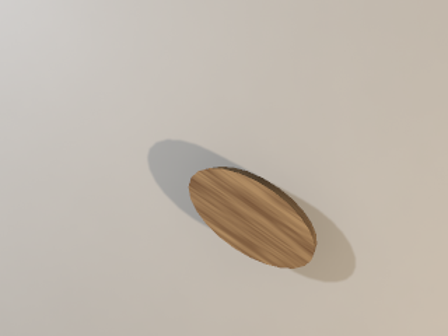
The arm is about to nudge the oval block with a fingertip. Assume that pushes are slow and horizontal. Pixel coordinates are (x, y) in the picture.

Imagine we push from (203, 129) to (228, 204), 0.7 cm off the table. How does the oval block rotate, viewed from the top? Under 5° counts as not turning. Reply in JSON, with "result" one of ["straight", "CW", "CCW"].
{"result": "CCW"}
